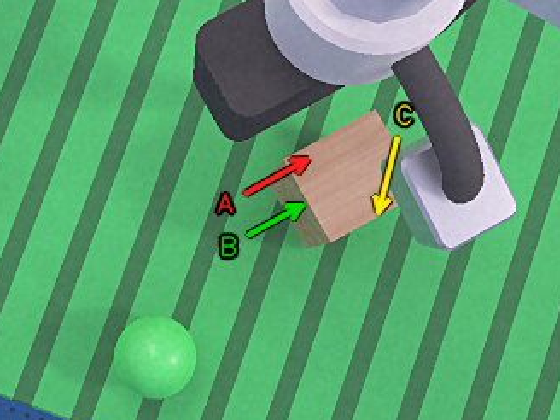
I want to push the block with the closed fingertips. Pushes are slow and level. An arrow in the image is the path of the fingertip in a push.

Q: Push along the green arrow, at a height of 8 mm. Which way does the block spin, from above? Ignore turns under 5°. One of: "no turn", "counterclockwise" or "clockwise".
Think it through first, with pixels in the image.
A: The push goes from (249, 234) to (301, 205).
In the image, it goes mostly right.
The center of mass is at (337, 184). Projected to the push's height, it's at (327, 191).
The push's line passes through the center of mass.
Pushing right, through the center of mass, slides it with almost no turn.
Answer: no turn
